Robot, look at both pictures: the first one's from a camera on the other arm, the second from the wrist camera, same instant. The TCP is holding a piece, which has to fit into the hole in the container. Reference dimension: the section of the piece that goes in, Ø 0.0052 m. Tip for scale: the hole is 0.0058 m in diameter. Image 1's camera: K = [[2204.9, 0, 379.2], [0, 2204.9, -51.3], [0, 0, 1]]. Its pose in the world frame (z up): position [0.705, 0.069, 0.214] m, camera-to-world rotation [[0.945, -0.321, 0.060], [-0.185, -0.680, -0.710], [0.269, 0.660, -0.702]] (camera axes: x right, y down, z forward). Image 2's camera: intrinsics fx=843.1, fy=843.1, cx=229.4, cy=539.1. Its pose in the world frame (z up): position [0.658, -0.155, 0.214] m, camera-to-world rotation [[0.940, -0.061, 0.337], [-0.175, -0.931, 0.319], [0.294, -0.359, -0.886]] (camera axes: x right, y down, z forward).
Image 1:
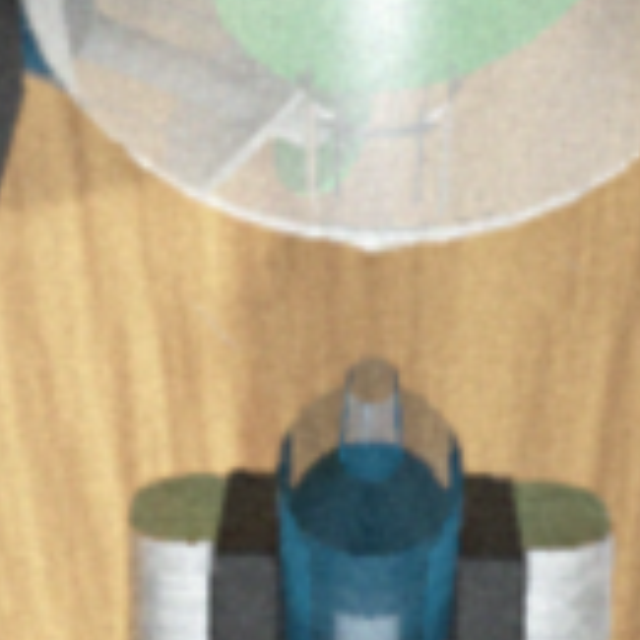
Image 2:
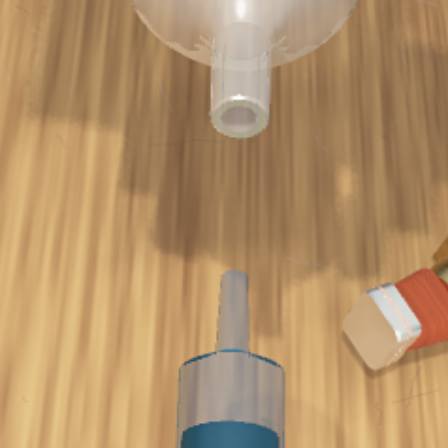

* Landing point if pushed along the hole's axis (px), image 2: (238, 119)
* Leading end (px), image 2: (234, 277)
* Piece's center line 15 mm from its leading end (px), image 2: (232, 368)
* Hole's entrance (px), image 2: (239, 119)
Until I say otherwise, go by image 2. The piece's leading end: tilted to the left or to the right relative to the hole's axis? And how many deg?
0°
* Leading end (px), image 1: (372, 380)
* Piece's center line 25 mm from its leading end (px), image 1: (369, 510)
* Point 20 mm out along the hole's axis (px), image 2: (236, 230)
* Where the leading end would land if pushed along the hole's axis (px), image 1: (375, 192)
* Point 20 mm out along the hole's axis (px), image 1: (375, 331)
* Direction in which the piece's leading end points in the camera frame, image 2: [0.03, -0.97, 0.23]
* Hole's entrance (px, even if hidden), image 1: (378, 191)
